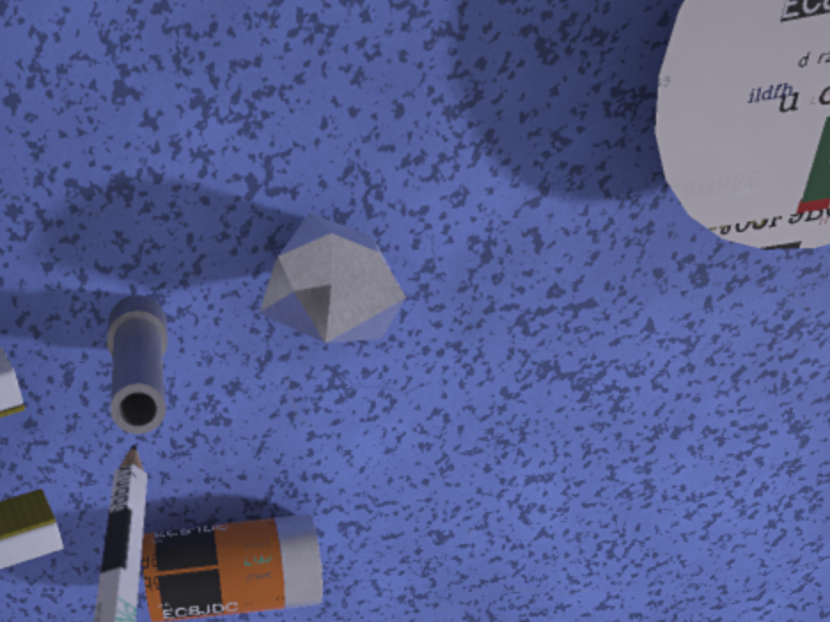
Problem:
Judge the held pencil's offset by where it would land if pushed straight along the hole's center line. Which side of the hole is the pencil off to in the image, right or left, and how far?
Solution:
Left, 1 mm
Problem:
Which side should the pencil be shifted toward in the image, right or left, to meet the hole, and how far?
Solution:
Right, 1 mm
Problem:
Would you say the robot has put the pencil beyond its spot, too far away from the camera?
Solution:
Yes
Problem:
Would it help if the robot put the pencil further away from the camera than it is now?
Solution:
No
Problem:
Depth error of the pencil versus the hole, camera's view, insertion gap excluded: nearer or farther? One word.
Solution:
farther
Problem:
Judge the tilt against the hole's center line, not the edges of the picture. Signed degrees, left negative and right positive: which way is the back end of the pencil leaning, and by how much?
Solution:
-3°
